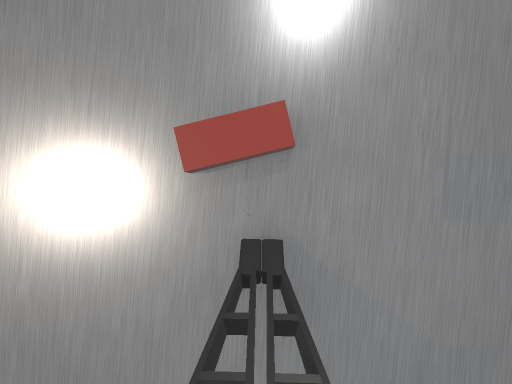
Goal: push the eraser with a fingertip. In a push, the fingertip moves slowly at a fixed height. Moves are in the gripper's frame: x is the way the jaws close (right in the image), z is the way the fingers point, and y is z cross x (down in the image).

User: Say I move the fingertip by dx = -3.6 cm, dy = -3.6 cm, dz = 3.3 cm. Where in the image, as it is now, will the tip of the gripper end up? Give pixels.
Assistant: [193, 151]

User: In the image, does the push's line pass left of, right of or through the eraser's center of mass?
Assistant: Left of it

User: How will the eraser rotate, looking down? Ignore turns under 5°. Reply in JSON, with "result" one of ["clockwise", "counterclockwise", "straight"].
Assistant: {"result": "clockwise"}
